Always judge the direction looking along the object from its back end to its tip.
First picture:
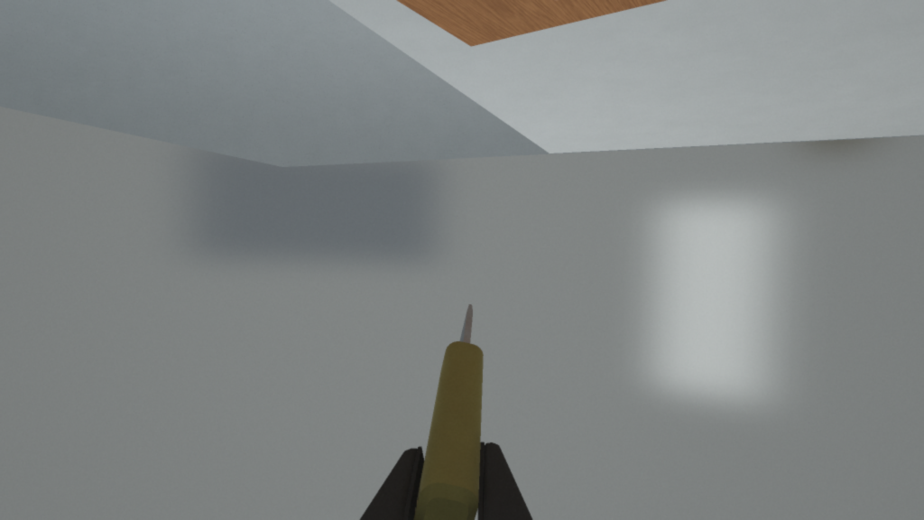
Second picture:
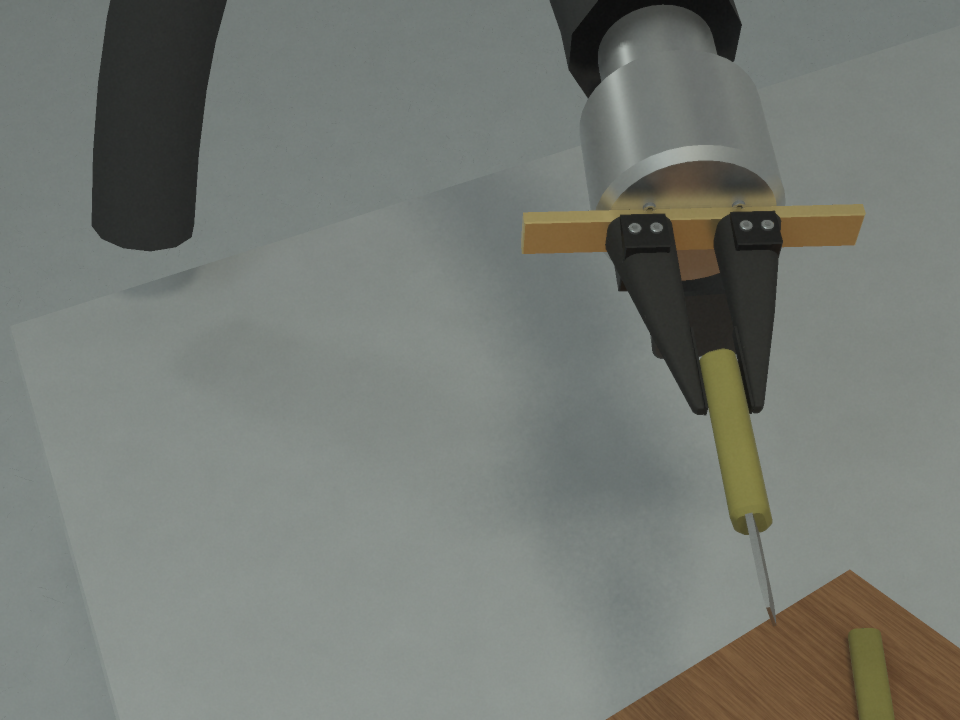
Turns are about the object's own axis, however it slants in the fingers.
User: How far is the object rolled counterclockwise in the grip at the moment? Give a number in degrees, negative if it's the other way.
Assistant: -19.8
